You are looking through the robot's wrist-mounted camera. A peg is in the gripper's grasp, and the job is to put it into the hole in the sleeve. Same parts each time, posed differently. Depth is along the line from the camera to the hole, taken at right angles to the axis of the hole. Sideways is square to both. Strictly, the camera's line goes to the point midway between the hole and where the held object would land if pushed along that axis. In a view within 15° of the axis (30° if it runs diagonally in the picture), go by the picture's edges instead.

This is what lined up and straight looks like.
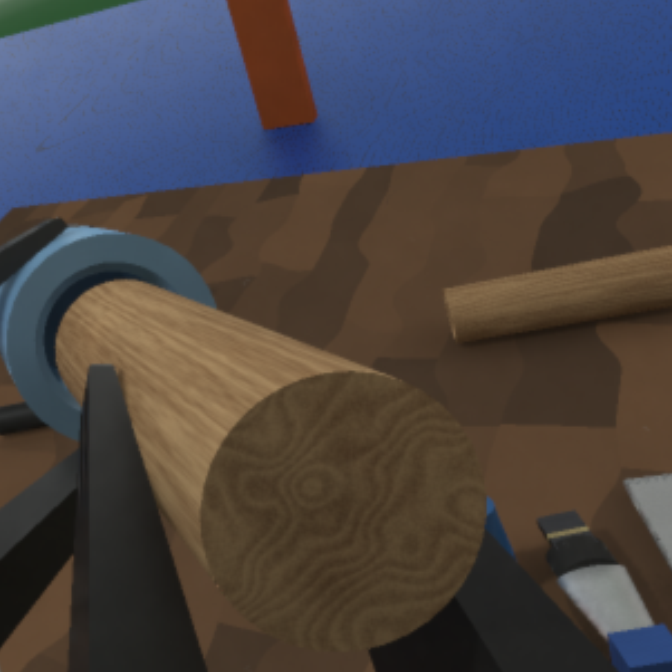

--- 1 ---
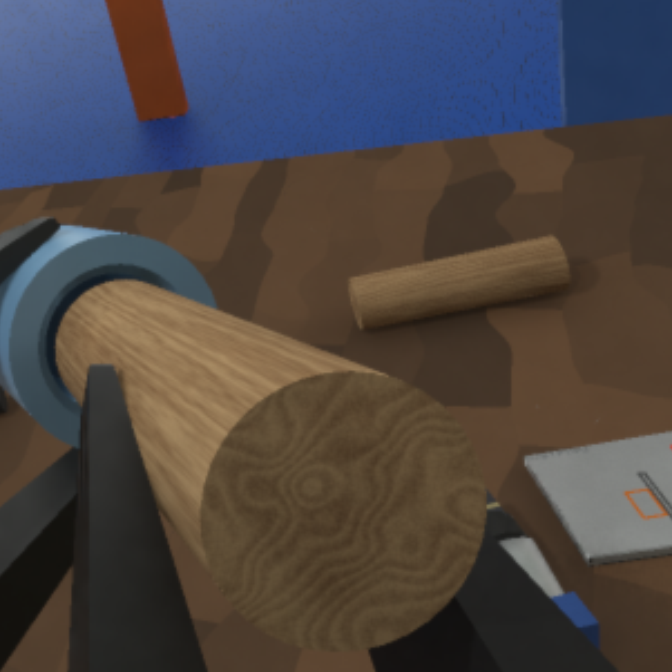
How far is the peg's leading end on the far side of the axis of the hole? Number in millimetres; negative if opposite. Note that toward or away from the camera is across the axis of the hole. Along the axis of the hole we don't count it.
0

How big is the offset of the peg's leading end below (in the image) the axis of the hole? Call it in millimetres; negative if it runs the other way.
0

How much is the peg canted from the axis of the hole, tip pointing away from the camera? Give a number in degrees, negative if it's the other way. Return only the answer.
7
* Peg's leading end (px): [124, 348]
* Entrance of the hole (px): [117, 345]
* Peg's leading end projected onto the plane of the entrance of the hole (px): [117, 345]
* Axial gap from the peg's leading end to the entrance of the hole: 4 mm

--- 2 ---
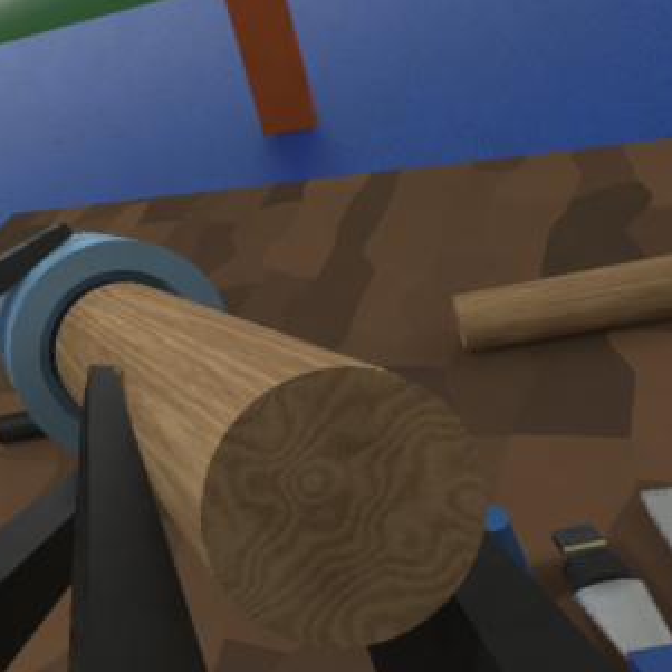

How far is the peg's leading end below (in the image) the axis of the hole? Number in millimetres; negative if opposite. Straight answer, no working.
-1

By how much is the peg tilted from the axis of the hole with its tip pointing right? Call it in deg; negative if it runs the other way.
0

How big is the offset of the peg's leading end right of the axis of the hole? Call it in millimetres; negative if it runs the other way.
0

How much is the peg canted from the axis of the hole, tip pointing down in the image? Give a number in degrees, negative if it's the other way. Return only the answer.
0
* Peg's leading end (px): [124, 351]
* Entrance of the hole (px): [121, 351]
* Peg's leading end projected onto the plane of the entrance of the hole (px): [121, 349]
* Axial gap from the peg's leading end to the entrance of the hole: 2 mm

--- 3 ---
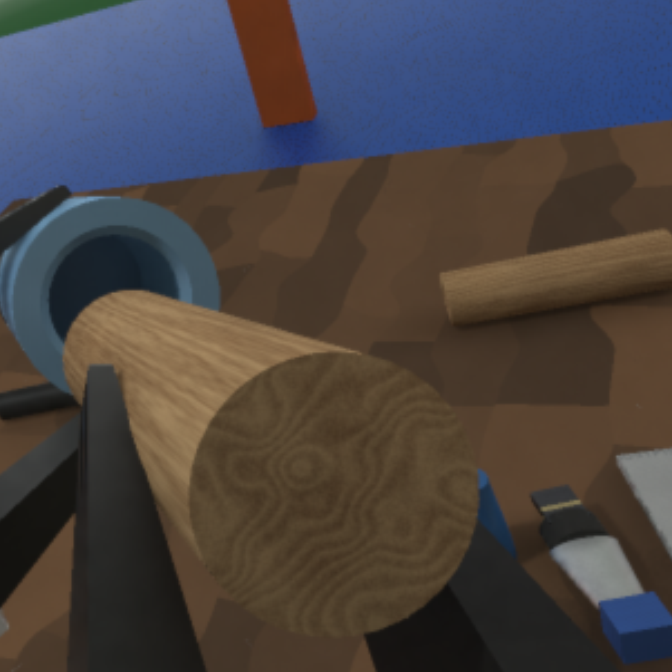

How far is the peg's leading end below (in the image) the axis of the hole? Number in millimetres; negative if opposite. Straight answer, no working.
9

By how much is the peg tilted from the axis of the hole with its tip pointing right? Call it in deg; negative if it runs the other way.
2

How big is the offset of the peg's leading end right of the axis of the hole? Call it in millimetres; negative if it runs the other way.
0

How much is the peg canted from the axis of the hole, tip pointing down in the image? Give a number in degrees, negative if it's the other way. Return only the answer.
2
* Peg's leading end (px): [132, 358]
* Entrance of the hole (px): [116, 301]
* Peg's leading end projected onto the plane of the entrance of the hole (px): [114, 344]

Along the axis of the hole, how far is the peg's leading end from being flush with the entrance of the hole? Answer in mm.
Unclear from nearly end-on: roughly 7 to 27 mm. A side view would settle it.

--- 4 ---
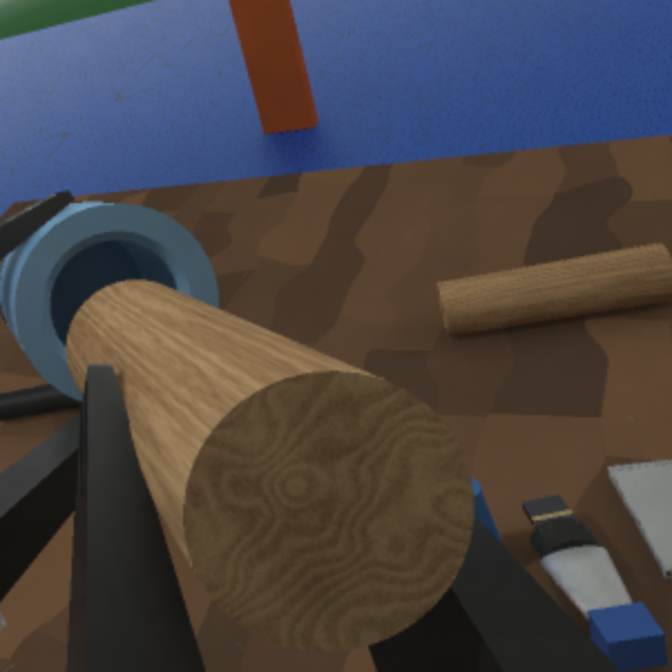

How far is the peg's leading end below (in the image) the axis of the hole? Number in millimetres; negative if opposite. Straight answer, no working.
6

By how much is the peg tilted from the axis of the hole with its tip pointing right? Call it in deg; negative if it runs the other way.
2

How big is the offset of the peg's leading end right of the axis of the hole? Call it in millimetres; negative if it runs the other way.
0

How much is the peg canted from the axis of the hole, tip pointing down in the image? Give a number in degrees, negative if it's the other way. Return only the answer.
0
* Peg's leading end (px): [135, 348]
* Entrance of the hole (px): [116, 306]
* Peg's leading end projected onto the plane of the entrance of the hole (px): [114, 333]

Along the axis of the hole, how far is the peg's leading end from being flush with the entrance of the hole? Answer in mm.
Unclear from nearly end-on: roughly 10 to 30 mm. A side view would settle it.

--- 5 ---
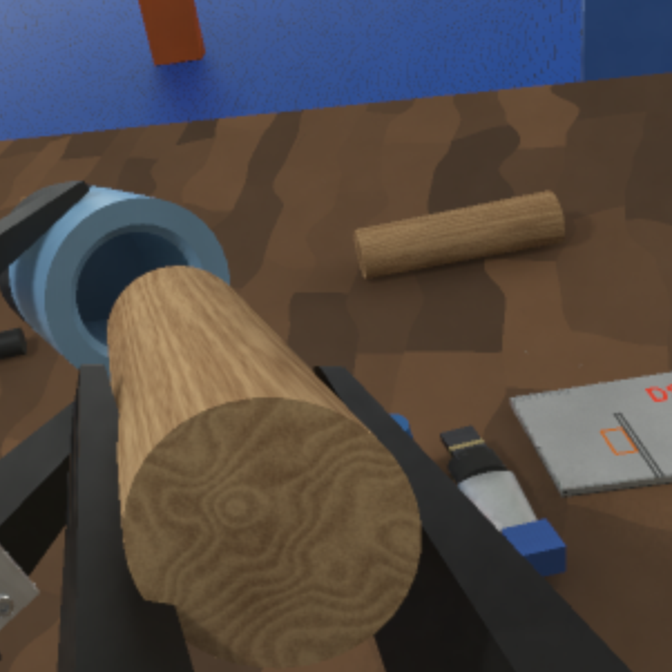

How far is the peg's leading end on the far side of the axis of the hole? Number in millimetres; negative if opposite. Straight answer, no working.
-3

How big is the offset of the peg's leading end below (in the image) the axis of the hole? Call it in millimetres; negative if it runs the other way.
4

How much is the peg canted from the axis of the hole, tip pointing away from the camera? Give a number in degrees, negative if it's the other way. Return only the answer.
16
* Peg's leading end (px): [177, 334]
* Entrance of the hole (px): [138, 294]
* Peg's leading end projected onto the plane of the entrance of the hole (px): [121, 302]
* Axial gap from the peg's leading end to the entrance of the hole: 32 mm

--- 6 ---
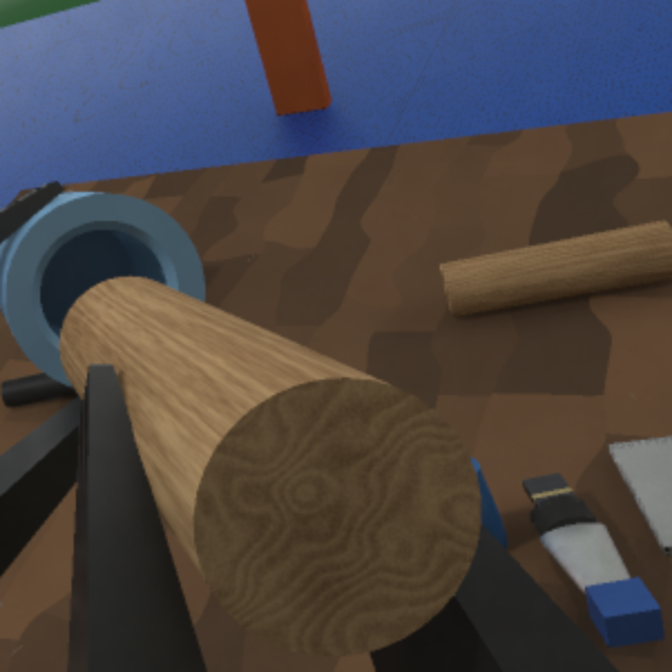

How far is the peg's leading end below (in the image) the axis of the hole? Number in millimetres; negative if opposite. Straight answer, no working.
7

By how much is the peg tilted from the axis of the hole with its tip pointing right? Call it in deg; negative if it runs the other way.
0

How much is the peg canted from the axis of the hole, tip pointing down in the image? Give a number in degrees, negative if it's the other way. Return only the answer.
0
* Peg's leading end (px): [128, 345]
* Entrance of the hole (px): [105, 294]
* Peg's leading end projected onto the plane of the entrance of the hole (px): [105, 325]

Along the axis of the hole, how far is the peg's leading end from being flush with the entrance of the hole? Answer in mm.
Unclear from nearly end-on: roughly 15 to 36 mm. A side view would settle it.

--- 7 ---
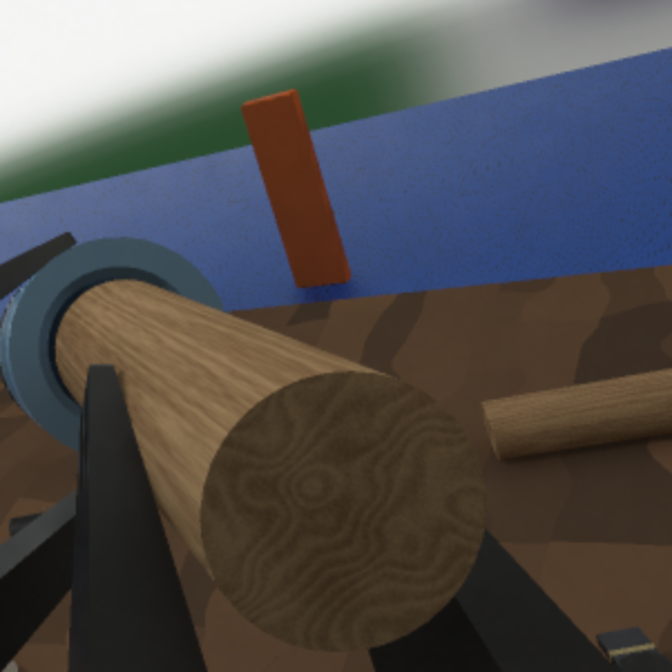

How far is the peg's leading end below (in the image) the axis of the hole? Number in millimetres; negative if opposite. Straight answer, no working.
0

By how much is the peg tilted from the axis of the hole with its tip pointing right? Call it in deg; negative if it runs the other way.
-2

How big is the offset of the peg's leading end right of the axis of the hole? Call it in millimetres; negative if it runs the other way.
0

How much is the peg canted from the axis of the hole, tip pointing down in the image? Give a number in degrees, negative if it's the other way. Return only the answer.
-10
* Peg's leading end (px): [124, 348]
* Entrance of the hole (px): [120, 347]
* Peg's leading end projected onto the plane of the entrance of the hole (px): [121, 348]

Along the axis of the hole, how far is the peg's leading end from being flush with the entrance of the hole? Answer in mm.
Unclear from nearly end-on: roughly 0 to 13 mm. A side view would settle it.
